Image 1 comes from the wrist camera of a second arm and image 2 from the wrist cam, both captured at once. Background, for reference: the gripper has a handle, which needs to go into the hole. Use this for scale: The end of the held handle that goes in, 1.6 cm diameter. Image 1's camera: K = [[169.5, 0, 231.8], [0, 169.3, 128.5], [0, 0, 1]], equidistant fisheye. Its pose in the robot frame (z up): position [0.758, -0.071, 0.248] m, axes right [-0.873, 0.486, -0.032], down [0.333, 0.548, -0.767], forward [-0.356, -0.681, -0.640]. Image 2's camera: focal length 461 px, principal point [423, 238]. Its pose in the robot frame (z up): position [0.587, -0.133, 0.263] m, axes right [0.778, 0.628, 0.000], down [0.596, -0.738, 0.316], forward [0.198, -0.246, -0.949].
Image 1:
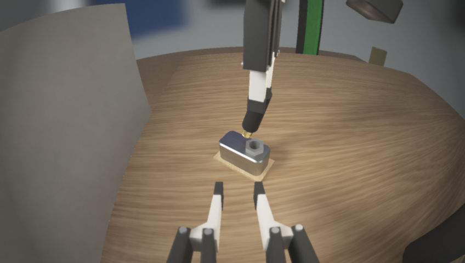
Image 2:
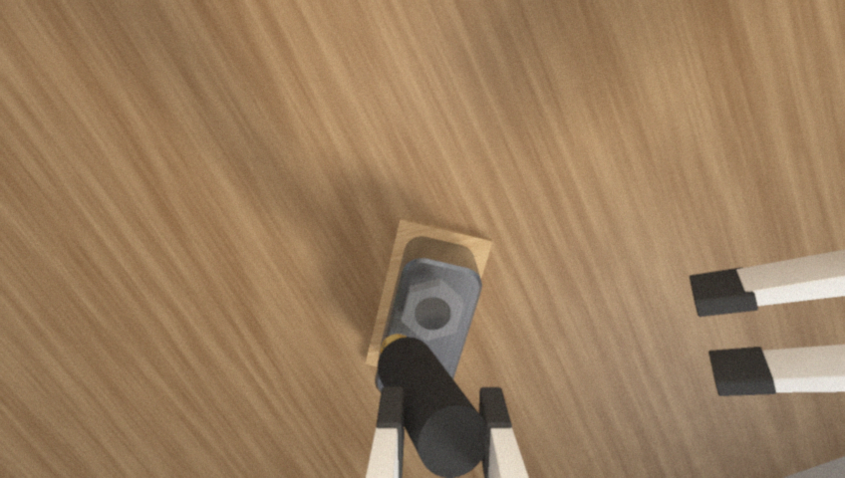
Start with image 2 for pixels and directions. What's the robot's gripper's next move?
Swing the handle's rear end 13° left and 17° away from the camera, pivoting on its tip. Move the handle 15.8 mm right and 17.8 mm toward the camera. Then slide it straight in.
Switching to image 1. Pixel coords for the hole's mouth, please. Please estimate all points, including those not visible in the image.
[254, 145]
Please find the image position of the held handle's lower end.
[246, 133]
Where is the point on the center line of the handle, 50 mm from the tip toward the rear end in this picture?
[255, 113]
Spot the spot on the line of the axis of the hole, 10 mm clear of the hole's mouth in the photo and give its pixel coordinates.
[255, 139]
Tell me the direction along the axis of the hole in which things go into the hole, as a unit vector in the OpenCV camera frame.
[0.03, 0.77, 0.64]
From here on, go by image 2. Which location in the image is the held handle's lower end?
[396, 350]
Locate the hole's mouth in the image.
[432, 313]
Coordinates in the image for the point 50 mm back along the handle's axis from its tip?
[421, 389]
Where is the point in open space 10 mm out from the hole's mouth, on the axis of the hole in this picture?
[433, 324]
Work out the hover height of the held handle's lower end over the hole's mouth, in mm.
2.7 mm
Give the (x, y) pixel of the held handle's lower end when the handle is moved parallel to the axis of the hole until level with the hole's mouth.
[396, 347]
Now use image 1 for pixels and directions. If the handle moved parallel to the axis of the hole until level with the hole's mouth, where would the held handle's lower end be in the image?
[246, 135]
